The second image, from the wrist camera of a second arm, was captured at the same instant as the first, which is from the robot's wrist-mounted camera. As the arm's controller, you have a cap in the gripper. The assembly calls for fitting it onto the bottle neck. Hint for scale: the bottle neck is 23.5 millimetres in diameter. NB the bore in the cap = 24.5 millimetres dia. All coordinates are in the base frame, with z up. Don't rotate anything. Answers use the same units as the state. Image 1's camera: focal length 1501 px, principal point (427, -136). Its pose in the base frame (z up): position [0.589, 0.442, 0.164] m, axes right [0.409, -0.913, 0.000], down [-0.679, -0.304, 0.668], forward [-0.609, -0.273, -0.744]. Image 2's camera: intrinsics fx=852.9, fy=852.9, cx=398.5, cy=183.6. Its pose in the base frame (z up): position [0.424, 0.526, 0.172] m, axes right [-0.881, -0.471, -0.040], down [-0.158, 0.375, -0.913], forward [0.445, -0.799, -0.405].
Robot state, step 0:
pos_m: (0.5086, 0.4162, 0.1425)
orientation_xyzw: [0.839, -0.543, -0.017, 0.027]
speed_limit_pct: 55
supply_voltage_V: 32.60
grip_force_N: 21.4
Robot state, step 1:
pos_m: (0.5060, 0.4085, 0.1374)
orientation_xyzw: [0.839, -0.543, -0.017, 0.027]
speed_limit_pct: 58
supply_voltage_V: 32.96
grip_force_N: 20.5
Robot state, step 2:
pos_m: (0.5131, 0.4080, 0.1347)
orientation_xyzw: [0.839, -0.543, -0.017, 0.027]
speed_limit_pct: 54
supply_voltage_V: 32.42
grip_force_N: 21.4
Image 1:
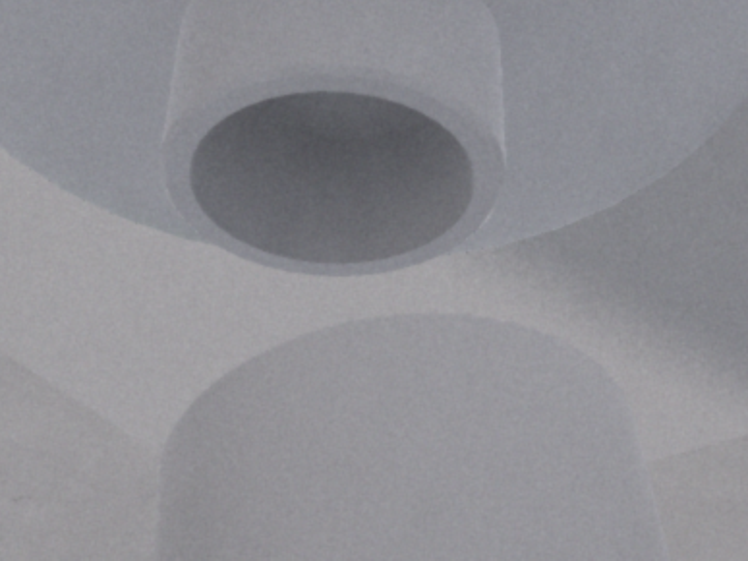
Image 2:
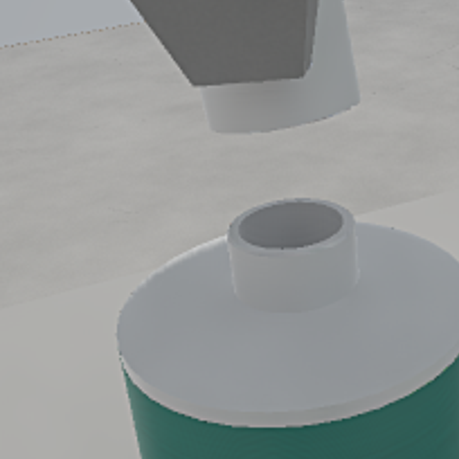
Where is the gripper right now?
(0.5131, 0.4080, 0.1347)
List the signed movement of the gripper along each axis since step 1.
(0.0071, -0.0005, -0.0027)
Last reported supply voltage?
32.42 V
